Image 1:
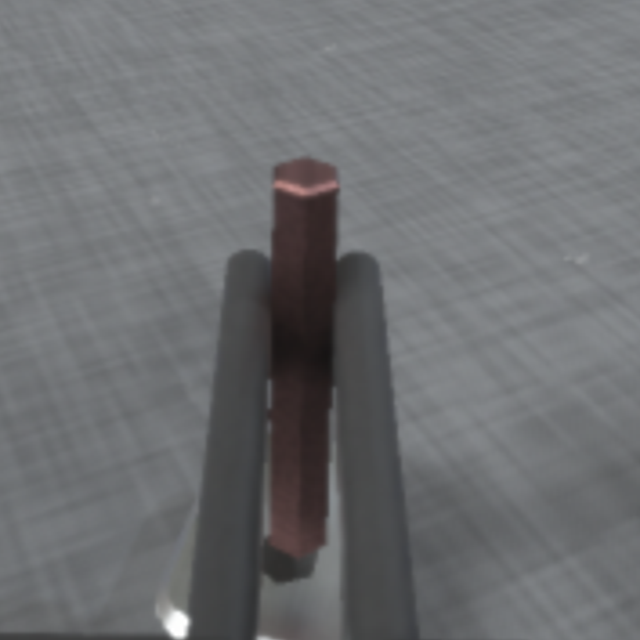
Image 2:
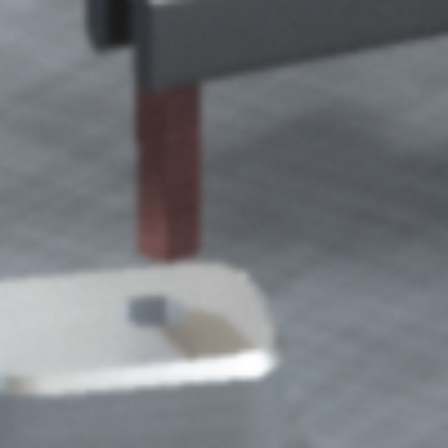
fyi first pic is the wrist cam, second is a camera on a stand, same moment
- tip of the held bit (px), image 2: x=169, y=251
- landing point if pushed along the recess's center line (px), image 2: x=170, y=301
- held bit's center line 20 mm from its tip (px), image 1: x=302, y=343
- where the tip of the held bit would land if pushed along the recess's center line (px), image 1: x=297, y=574
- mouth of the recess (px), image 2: x=153, y=311
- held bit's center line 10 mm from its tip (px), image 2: x=168, y=137
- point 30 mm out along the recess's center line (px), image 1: x=288, y=271

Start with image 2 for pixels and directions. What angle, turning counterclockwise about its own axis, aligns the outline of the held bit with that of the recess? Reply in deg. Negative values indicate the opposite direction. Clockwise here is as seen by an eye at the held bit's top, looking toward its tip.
-13.5

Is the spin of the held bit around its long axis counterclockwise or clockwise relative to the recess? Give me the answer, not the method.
counterclockwise
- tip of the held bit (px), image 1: x=298, y=534

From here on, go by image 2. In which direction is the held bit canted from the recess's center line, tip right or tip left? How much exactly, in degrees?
0.2° right

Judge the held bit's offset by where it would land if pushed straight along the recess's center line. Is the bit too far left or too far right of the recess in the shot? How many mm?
Right, 1.3 mm

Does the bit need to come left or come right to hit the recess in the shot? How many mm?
Left, 1.3 mm
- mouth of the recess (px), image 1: x=286, y=556

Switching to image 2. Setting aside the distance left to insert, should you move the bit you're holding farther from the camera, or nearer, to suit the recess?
Nearer

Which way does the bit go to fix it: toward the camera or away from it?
Toward the camera, 1.7 mm.

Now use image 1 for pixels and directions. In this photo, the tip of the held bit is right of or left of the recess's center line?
right

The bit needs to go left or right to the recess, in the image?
Left
